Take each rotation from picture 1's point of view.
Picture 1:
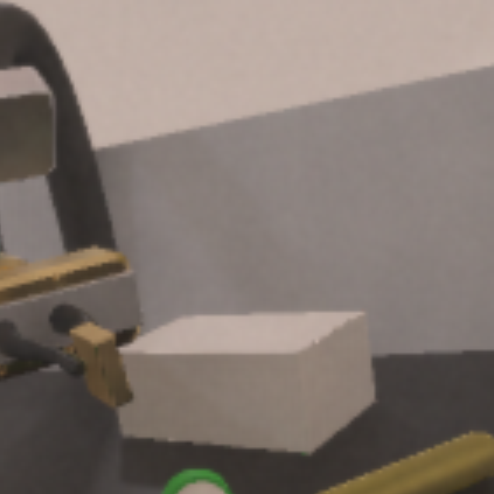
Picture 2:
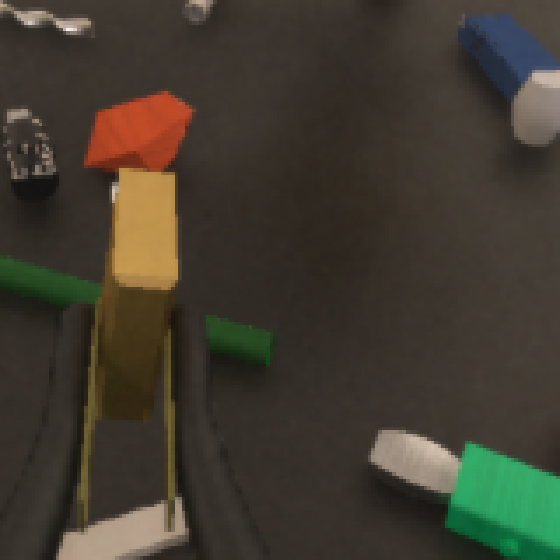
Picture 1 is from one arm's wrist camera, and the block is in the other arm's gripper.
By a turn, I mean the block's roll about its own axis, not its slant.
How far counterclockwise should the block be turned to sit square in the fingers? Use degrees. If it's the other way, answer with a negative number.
-7

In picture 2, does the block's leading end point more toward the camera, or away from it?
away
